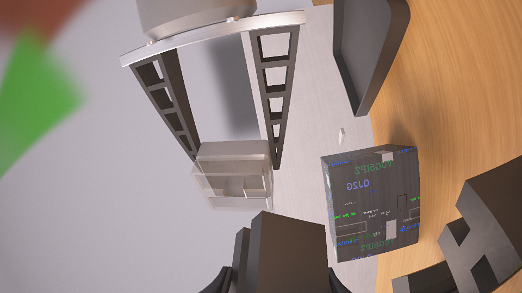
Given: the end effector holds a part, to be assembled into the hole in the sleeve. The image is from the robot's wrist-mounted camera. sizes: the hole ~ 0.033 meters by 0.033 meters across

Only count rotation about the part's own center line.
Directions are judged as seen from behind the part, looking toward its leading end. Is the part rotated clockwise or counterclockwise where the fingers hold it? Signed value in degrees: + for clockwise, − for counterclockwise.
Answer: 28.7
